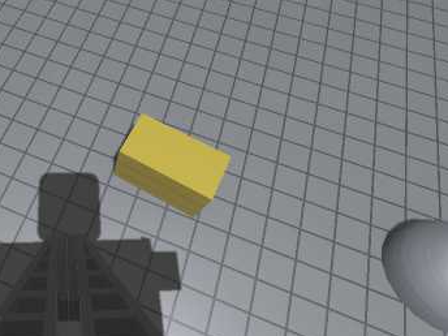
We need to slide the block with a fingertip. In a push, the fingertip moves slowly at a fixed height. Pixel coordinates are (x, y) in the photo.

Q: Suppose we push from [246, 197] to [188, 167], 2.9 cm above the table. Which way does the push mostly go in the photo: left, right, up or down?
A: left

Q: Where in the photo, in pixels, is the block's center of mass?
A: [167, 166]

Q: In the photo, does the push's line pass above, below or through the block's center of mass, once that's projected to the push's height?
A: Through it

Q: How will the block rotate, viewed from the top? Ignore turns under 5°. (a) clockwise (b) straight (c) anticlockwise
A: b
